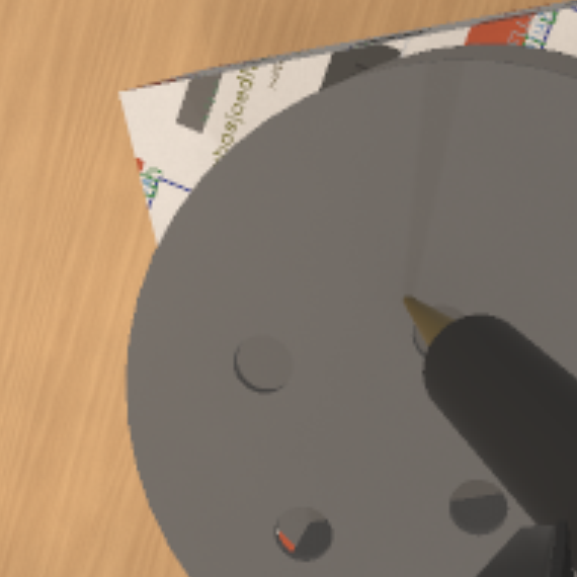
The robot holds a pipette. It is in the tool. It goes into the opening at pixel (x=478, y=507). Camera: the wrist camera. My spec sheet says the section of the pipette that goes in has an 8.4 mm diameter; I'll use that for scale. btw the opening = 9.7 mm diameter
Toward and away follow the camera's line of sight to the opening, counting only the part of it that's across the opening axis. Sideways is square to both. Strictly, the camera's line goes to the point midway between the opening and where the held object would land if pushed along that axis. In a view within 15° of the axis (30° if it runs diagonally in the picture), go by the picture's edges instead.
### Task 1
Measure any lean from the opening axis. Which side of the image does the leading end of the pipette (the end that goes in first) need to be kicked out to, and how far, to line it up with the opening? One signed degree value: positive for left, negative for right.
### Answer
-20°
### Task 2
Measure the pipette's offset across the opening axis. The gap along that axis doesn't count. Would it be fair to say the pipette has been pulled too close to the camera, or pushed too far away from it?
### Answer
pulled
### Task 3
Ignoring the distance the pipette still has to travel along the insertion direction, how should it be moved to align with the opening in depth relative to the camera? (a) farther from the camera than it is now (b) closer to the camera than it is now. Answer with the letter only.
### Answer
a
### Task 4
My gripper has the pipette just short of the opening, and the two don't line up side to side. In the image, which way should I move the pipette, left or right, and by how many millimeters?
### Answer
Right, 23 mm
